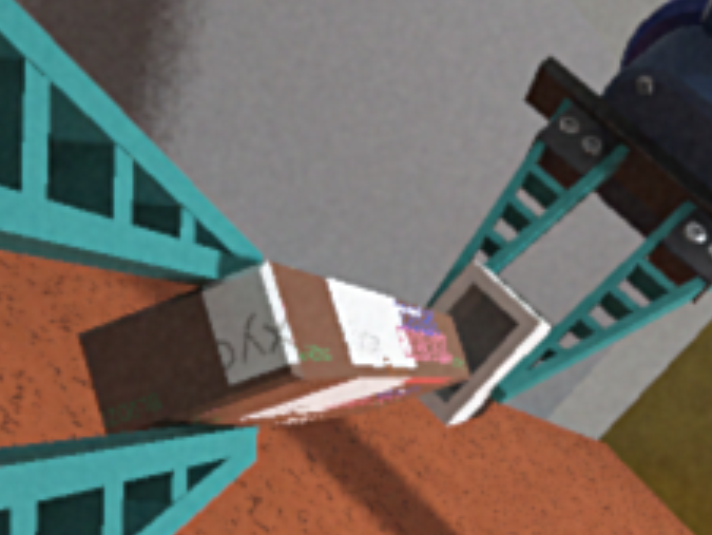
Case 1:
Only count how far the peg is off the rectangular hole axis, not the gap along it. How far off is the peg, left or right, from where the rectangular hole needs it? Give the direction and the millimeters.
5 mm left
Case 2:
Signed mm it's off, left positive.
5 mm
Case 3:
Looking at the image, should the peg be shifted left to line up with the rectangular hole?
No
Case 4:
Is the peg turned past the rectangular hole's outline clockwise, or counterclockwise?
clockwise
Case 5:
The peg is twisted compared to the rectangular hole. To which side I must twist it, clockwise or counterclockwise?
Counterclockwise
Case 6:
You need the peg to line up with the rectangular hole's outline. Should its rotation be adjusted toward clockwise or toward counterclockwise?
It should be adjusted toward counterclockwise.
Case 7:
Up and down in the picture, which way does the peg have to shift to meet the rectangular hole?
Up
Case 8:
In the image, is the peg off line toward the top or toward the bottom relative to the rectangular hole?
Toward the bottom
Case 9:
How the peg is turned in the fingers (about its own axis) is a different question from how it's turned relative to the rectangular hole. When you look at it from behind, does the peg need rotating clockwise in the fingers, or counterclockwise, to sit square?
clockwise
